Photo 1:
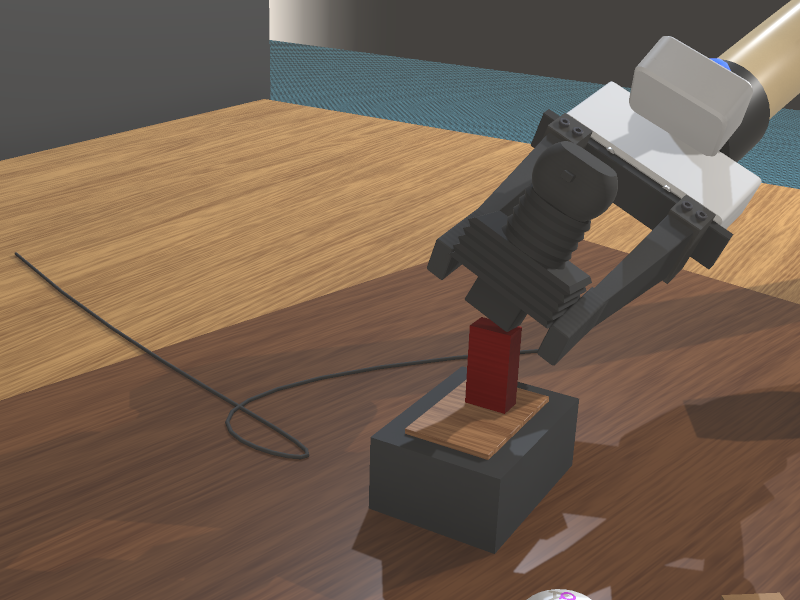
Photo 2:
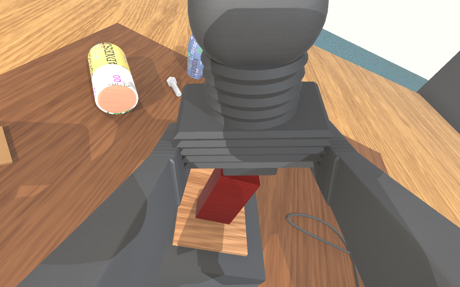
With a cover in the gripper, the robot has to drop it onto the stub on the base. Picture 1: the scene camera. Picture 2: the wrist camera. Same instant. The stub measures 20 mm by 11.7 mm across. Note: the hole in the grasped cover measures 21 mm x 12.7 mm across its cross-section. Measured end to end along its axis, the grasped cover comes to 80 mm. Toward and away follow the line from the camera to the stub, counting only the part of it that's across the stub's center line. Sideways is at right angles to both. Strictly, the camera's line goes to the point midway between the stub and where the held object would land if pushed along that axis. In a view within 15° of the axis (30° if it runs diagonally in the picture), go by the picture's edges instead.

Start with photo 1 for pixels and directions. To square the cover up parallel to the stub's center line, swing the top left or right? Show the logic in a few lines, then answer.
Bottom at (492, 312)
50 mm back along its center line: (550, 219)
If it were straight, that would be at (500, 203)
The difference has a component of 51.6 px right
At about 2.39 px/mm, that's 51.6 / 2.39 = 21.6 mm
Its top leans asin(21.6 / 50) = 26° that way, so its bottom points left
Answer: left
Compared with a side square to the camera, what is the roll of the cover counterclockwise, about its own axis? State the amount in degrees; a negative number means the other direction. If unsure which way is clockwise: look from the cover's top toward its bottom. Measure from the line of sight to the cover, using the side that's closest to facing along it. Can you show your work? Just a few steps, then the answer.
Across its bottom, its midline runs from (471, 296) to (513, 328)
Square to the camera, that would run from (468, 297) to (515, 327)
So it's rolled about 14° clockwise
Answer: -14
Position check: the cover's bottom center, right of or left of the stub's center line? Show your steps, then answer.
Bottom at (492, 312), stub at (495, 326)
Gap along the axis ≈ 6.7 mm
Pushed straight on, it lands at (491, 326)
Its miss has a component of 4.5 px left
Scale that way ≈ 2.27 px/mm
Offset = 4.5 / 2.27 = 2.0 mm
Answer: left
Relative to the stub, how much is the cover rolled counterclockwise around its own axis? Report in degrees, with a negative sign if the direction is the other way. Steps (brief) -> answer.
Across its bottom, its midline runs from (471, 296) to (513, 328)
Matched to the stub, that would run from (471, 296) to (514, 328)
So it's rolled about 1° clockwise
Answer: -1
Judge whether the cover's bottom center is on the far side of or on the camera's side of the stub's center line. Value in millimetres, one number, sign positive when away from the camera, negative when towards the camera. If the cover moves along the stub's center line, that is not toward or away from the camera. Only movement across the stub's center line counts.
-0.6
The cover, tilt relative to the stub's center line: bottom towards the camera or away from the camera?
away
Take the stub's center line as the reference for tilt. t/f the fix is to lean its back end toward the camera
false
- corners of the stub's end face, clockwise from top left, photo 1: (469, 325), (481, 316), (522, 327), (510, 335)
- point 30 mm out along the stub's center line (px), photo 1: (500, 262)
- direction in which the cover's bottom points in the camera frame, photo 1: [-0.45, 0.79, 0.42]
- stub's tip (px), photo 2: (240, 171)
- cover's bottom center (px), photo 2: (249, 161)
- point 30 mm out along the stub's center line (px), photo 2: (270, 126)
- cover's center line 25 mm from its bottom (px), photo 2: (250, 124)
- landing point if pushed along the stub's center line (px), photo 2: (243, 169)
